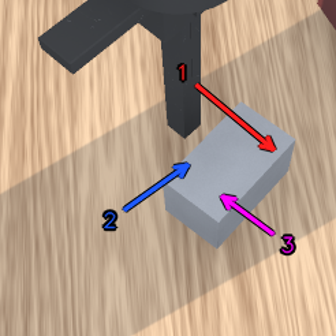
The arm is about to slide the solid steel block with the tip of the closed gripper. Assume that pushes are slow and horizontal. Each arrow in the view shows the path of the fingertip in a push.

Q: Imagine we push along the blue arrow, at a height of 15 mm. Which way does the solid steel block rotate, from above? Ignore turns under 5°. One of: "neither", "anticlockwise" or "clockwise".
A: neither
